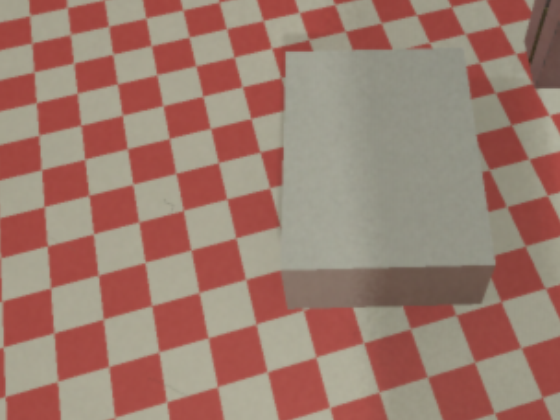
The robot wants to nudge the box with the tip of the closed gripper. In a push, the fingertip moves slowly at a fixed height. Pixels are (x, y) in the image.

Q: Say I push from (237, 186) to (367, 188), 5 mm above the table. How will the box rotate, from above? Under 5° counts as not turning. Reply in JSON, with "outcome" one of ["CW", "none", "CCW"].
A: {"outcome": "none"}
